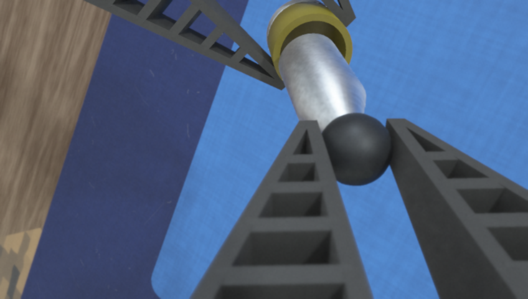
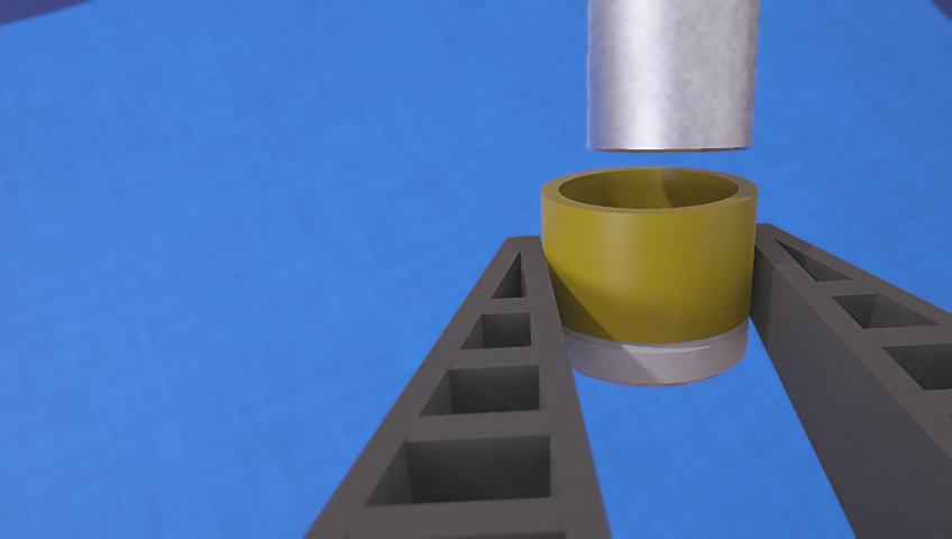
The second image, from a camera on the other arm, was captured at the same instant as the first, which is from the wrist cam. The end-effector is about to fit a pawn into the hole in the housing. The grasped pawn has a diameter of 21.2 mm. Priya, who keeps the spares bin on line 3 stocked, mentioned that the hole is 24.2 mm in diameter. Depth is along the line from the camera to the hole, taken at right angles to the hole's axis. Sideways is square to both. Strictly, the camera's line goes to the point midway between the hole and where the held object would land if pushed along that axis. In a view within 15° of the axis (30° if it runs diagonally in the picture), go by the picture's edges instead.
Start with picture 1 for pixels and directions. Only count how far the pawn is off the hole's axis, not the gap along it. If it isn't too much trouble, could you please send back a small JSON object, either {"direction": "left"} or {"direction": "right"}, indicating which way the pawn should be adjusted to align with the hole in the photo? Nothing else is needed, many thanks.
{"direction": "right"}
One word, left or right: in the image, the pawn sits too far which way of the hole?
left
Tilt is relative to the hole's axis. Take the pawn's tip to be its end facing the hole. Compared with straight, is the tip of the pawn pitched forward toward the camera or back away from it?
The tip is pitched forward toward the camera.
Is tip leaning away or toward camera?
toward
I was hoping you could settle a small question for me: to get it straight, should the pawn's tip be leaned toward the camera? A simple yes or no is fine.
No
